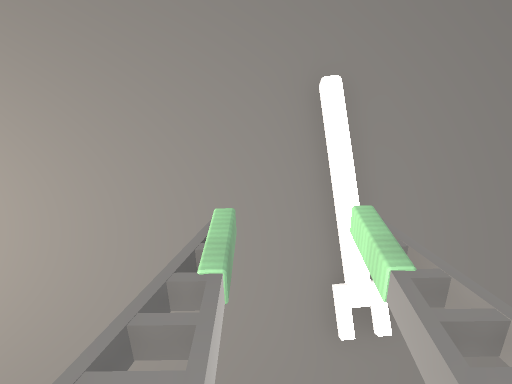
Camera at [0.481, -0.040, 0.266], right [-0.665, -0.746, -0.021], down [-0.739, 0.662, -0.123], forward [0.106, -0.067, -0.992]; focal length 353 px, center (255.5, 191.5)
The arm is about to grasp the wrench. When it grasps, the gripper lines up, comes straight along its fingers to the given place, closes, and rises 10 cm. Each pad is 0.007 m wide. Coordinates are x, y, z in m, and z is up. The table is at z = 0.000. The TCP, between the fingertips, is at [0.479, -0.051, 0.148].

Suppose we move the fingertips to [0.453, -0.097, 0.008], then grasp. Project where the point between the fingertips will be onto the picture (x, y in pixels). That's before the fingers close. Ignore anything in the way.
[348, 213]

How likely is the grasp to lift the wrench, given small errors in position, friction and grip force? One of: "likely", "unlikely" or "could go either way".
likely

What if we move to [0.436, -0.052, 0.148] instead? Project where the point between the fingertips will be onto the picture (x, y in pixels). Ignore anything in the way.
[385, 318]

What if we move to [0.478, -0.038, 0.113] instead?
[264, 244]
